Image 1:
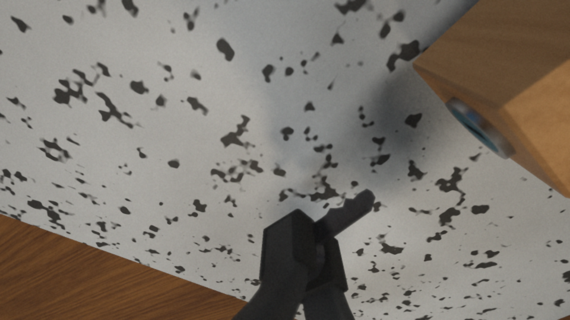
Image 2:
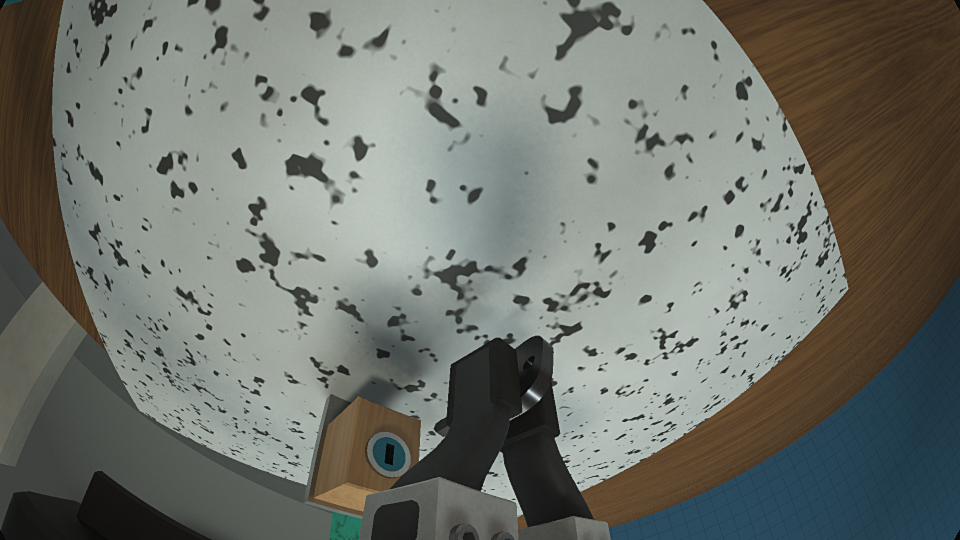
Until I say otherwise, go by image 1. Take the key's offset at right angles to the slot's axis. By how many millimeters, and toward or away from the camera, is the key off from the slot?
0.6 mm toward the camera.
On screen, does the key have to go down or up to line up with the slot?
Down
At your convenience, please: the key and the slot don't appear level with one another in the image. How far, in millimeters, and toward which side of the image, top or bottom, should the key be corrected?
Toward the bottom, 1.9 mm
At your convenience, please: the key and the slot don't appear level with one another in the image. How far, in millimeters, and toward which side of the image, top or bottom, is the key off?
Toward the top, 1.9 mm
